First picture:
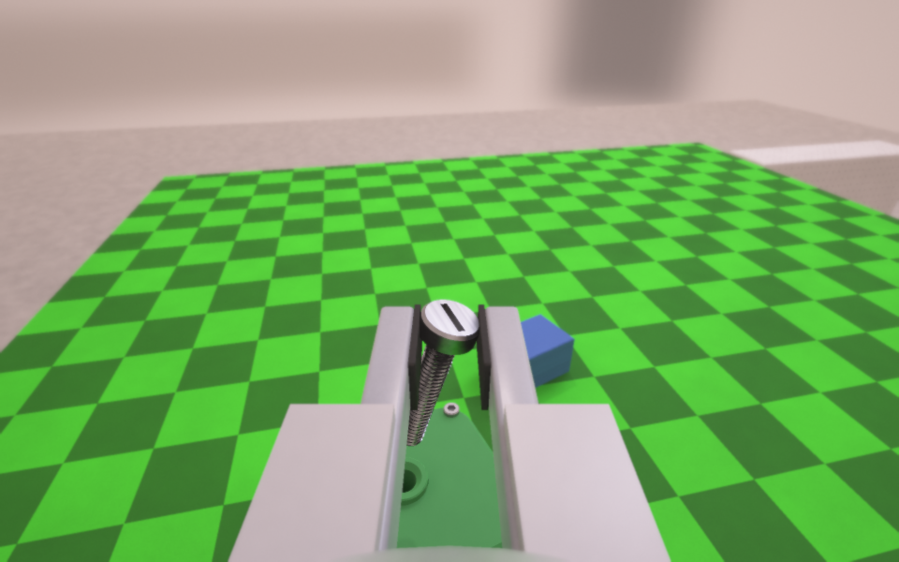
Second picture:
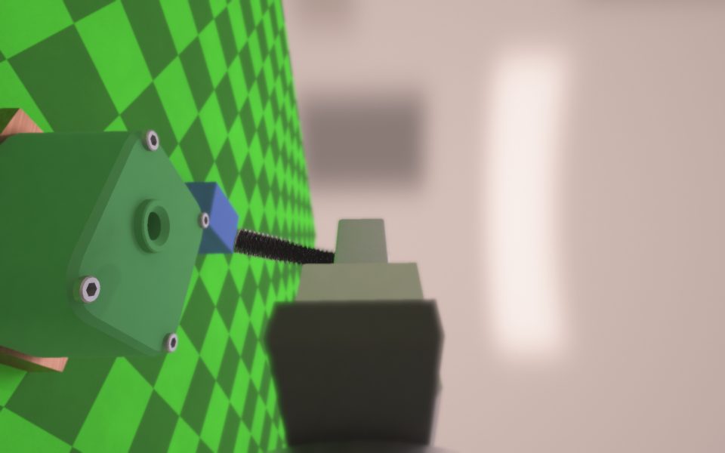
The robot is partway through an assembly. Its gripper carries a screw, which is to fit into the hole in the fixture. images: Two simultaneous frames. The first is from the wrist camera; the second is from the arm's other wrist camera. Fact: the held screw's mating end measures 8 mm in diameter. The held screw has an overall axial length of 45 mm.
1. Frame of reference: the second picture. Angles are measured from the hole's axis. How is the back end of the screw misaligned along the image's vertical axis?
Tilted down
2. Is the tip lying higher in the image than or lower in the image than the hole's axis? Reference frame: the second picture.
lower
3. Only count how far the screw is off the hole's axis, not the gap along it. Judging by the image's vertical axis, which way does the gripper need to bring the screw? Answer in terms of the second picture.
Up
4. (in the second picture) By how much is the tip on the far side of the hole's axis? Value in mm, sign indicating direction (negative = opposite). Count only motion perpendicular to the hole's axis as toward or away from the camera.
-1.1
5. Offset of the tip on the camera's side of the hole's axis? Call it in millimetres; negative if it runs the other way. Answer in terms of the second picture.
1.1
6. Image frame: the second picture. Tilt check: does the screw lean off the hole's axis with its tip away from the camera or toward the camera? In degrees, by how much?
7° toward
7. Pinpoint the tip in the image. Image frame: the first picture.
[409, 435]
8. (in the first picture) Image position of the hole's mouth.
[403, 477]
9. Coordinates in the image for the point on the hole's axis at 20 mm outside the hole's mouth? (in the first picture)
[399, 435]
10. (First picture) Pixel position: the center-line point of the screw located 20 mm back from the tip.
[426, 388]
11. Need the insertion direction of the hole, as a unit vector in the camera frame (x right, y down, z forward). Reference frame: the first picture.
[0.00, 0.86, 0.52]
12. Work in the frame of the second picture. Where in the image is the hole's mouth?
[159, 225]
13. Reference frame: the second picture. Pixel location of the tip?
[237, 240]
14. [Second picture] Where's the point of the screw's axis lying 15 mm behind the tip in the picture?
[287, 251]
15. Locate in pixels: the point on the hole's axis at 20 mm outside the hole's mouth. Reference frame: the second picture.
[225, 224]
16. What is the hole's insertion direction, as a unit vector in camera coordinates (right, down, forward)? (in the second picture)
[-1.00, 0.02, 0.01]
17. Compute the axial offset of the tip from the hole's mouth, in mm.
23.7
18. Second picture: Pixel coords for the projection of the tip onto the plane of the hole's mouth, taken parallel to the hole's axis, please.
[157, 241]
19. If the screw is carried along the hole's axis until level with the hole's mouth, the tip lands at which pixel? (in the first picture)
[412, 486]
